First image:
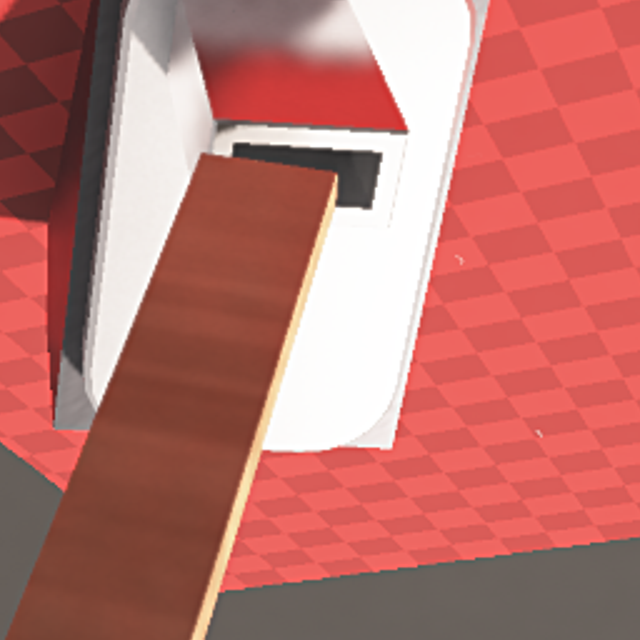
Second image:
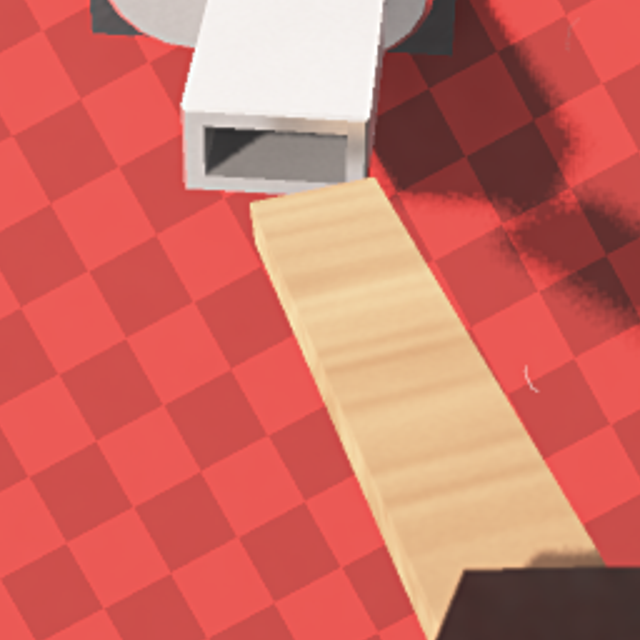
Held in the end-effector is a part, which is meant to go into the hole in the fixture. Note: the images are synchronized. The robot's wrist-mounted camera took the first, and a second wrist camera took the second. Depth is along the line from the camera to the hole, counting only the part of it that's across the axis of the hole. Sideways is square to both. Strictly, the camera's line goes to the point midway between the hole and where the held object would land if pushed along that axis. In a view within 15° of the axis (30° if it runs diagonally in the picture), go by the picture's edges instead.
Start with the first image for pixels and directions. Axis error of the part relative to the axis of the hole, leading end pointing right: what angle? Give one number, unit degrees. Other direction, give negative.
22.0
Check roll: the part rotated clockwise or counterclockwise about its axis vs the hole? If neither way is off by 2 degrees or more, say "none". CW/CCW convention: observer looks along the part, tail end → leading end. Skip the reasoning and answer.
counterclockwise
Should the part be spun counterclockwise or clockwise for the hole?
Clockwise
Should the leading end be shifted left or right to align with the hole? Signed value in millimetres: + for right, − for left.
4
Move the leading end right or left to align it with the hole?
right
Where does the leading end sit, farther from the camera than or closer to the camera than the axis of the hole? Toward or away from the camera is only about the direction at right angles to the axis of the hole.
closer
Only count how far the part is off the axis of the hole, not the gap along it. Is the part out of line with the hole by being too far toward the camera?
Yes
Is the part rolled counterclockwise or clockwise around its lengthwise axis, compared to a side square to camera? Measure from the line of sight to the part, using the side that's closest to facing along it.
counterclockwise
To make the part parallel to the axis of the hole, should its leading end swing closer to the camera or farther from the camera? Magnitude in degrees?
farther, 4.7 degrees
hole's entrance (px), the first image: (303, 176)
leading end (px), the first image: (267, 181)
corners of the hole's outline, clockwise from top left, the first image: (233, 142), (384, 151), (372, 210), (224, 201)
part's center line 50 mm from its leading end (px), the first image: (135, 557)
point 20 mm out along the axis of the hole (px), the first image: (336, 274)
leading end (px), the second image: (315, 209)
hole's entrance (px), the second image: (275, 155)
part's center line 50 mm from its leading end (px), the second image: (451, 475)
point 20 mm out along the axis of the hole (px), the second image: (253, 279)
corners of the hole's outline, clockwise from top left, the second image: (203, 126), (347, 135), (346, 184), (204, 175)
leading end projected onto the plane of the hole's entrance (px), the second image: (320, 174)
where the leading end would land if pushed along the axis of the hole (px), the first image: (259, 154)
